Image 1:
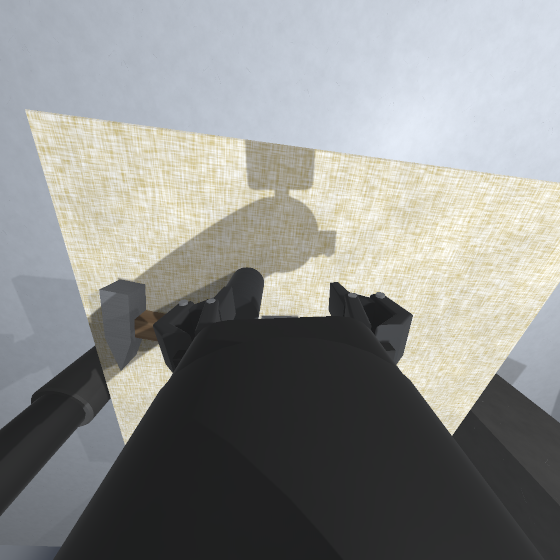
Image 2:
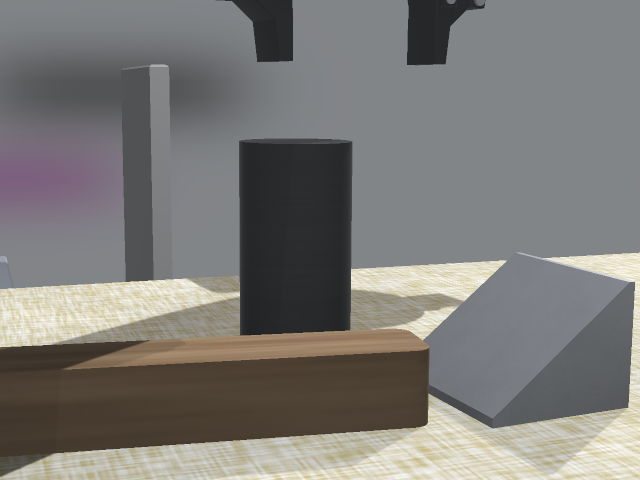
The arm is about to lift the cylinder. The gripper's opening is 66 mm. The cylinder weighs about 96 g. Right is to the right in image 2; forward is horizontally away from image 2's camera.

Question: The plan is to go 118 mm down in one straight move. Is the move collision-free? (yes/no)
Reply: no
